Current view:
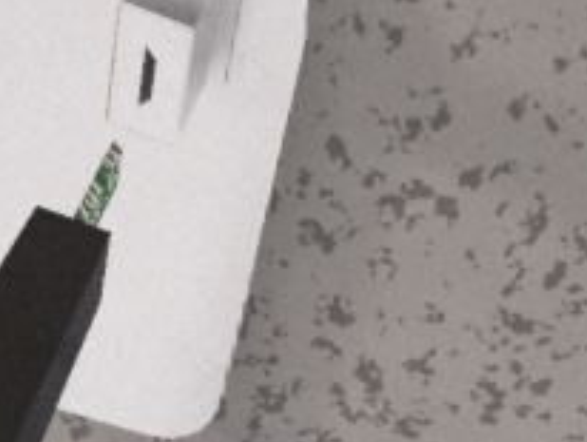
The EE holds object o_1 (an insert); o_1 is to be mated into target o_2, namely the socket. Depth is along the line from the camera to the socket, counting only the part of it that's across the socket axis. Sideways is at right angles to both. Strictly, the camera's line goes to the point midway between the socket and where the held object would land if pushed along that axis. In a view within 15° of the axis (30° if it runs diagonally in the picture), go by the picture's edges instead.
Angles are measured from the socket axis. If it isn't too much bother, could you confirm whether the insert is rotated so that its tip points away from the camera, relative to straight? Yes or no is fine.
No
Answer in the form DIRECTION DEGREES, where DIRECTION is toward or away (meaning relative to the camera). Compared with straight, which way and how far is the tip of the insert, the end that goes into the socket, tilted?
toward 4
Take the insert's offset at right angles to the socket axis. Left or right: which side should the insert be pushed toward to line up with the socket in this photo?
left
